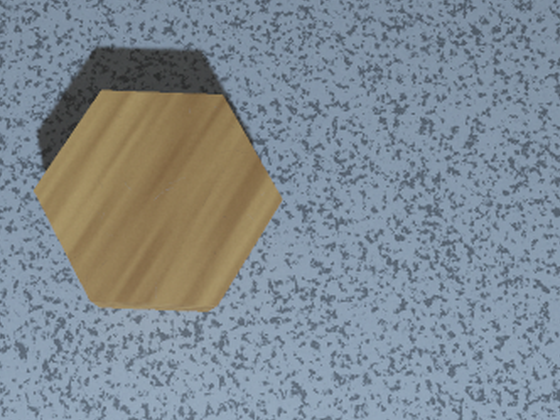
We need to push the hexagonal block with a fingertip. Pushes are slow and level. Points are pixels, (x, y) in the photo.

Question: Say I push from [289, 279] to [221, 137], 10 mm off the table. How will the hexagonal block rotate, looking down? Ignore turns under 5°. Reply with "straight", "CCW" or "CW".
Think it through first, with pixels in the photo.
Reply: In the photo, it goes mostly up.
The center of mass is at [157, 207].
The push's line passes right of the center of mass.
Pushing up, right of the center of mass, turns it counterclockwise.
Answer: CCW
